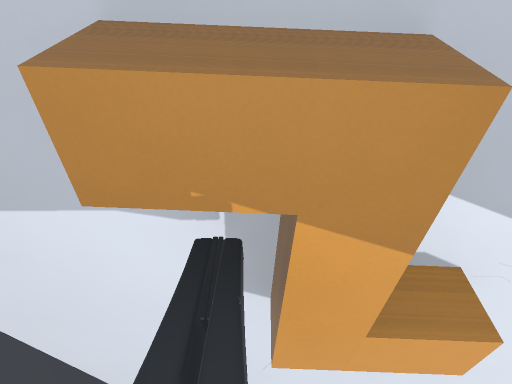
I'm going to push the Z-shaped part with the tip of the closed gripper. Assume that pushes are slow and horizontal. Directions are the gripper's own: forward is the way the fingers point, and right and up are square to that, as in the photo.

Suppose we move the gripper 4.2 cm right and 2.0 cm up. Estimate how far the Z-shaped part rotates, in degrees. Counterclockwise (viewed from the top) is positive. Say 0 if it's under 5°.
-14
